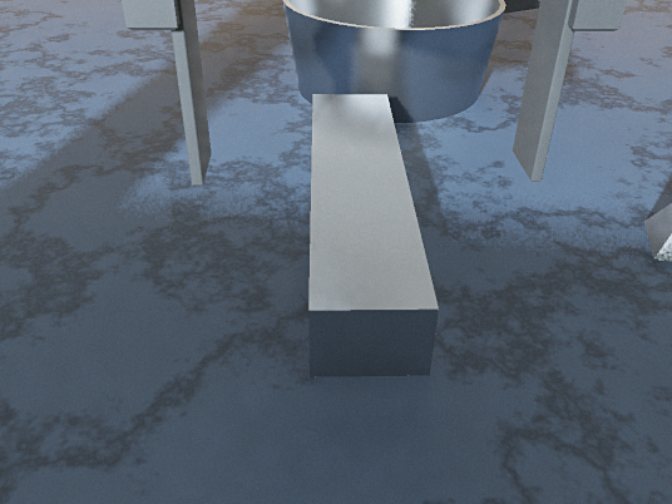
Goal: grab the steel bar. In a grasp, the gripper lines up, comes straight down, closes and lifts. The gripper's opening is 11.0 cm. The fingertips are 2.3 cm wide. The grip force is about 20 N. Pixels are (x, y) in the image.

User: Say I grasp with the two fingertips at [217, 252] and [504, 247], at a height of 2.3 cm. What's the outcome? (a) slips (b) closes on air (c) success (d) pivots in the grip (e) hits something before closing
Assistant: d
